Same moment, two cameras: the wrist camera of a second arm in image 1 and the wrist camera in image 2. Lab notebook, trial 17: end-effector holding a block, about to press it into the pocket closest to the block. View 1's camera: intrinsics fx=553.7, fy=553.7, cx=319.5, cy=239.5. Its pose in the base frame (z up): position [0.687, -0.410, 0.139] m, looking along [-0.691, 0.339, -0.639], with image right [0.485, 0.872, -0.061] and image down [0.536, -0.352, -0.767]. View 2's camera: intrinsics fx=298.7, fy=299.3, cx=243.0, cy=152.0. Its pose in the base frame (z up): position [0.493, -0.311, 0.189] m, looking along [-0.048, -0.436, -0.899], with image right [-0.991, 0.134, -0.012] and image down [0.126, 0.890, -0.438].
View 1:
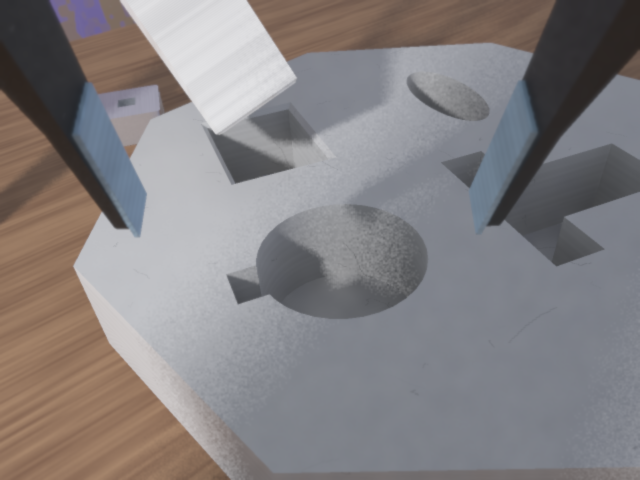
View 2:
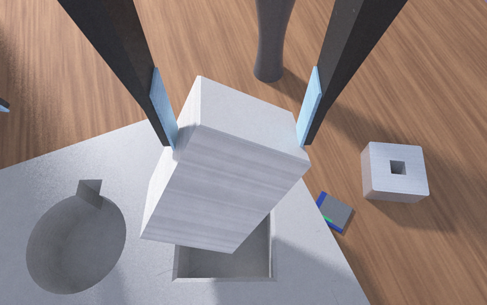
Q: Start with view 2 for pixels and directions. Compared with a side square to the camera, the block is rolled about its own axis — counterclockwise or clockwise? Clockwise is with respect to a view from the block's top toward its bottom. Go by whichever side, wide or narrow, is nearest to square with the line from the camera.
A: counterclockwise

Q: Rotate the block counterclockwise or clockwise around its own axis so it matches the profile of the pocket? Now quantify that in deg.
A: 0°

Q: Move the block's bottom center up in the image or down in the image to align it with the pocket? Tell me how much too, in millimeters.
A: 5.9 mm down

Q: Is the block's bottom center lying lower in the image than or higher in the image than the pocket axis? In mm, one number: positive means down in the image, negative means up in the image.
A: -5.9

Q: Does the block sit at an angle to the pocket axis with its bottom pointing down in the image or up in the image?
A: down

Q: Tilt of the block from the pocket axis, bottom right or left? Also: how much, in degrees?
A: 28° left

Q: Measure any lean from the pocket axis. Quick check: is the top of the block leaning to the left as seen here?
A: No.

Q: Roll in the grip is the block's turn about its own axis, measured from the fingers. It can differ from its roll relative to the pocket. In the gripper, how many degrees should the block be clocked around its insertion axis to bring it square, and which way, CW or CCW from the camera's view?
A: 5° CW

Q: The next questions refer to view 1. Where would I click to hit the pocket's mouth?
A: (264, 139)

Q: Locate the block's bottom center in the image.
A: (253, 111)

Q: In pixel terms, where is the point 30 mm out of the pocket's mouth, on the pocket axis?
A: (253, 67)

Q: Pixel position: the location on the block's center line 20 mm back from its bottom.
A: (220, 61)

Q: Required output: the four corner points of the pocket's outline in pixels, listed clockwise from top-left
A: (206, 124), (287, 105), (329, 156), (235, 180)

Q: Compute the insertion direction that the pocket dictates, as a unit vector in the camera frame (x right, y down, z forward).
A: [0.06, 0.77, 0.64]

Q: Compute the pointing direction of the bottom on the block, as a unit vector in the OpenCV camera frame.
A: [0.55, 0.79, 0.26]

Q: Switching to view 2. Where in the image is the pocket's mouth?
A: (225, 239)

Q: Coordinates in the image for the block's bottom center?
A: (188, 218)

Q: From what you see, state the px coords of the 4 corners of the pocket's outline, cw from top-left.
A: (182, 205), (270, 204), (273, 277), (176, 277)

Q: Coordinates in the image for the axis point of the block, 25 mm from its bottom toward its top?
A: (210, 185)

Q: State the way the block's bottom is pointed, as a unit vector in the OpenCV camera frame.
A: [-0.46, 0.68, 0.57]

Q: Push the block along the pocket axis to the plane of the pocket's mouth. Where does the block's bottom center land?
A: (195, 227)

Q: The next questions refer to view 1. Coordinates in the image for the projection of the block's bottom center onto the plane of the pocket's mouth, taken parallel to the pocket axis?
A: (261, 161)

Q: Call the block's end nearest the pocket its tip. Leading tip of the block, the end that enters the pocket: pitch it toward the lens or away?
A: Away

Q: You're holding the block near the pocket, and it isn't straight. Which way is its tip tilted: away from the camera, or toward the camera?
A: toward
